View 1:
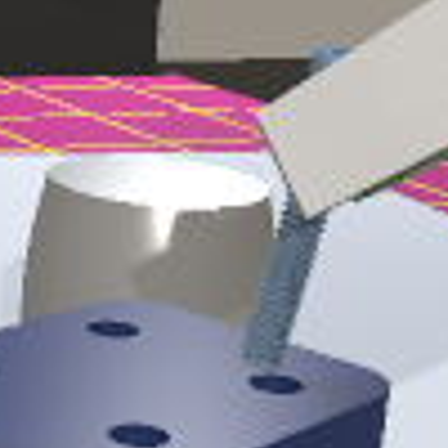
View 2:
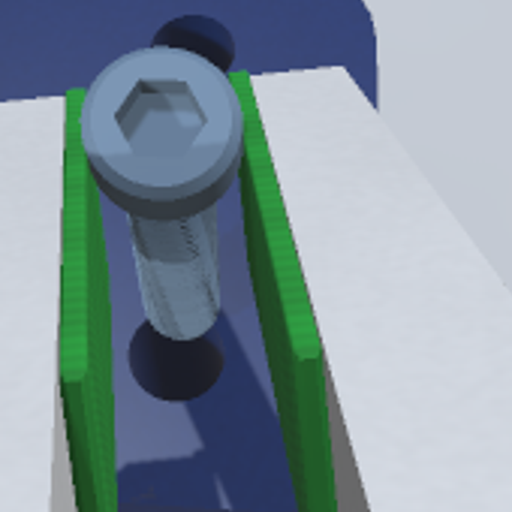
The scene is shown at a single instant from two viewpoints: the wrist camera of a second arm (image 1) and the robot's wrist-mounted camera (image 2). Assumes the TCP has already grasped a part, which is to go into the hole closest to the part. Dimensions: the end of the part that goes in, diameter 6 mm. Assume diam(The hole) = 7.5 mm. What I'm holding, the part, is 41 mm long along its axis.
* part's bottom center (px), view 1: [260, 359]
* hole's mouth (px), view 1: [276, 384]
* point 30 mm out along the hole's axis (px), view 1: [302, 154]
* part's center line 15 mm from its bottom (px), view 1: [292, 253]
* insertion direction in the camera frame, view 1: [-0.10, 0.91, 0.40]
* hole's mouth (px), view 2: [176, 355]
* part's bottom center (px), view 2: [182, 303]
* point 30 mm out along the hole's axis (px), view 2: [141, 162]
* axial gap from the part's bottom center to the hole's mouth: 2.4 mm
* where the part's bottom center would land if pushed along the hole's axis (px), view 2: [184, 316]
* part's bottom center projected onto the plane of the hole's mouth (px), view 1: [258, 376]
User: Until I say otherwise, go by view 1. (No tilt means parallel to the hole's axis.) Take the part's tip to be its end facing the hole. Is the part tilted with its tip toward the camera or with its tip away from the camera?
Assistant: It's tilted 3° with its tip away from the camera.
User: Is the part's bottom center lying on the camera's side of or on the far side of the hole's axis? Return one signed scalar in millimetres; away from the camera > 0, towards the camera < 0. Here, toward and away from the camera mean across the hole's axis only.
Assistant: +2.2
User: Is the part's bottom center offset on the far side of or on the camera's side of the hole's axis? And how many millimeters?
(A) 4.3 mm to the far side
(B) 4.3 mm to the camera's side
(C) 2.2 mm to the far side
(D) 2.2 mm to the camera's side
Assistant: C
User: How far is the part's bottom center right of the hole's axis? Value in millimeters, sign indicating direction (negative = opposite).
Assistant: -2.4
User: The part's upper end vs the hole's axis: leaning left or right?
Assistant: right
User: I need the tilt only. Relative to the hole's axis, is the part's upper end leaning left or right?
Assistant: right
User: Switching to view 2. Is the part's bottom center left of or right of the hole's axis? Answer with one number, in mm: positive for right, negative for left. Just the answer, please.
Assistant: +1.2
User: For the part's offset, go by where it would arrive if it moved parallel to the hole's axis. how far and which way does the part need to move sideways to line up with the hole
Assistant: 1.2 mm left
